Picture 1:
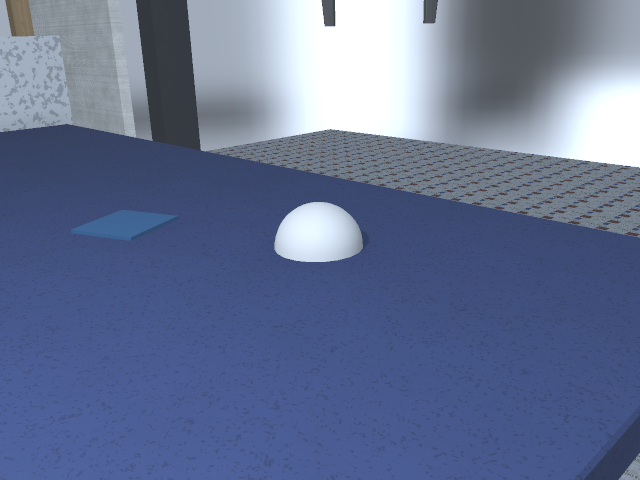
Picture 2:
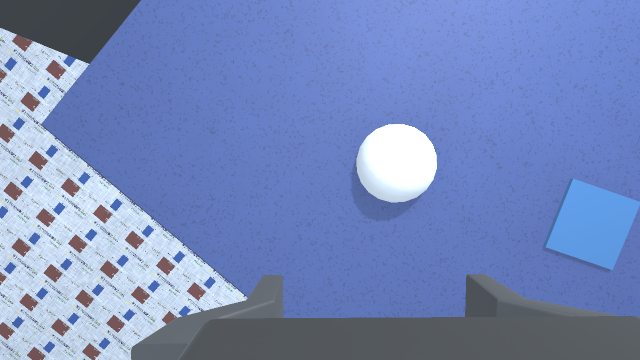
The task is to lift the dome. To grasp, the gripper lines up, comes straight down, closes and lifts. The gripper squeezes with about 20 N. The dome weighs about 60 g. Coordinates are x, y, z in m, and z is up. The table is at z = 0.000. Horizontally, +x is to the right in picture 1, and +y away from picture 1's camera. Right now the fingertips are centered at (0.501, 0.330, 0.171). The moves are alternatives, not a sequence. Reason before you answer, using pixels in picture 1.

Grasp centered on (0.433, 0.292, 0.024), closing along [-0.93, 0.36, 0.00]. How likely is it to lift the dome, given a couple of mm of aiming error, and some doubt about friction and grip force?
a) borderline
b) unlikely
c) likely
Open fingertips: (261, 212) and (341, 219)
Their height above the table: 0.024 m
Way in: a finger hits the dome at (339, 213).
Answer: b

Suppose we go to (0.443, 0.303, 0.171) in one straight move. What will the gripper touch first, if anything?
Path of the gripper's tip: (379, 24) to (306, 26)
Height above the table: 0.171 m to 0.171 m
Nothing is in the way.
Answer: Nothing

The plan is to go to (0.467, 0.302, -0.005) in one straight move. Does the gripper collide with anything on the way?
Path of the gripper's tip: (379, 24) to (341, 245)
Height above the table: 0.171 m to -0.005 m
After 0.144 m, a finger hits the dome at (305, 205).
Answer: Yes
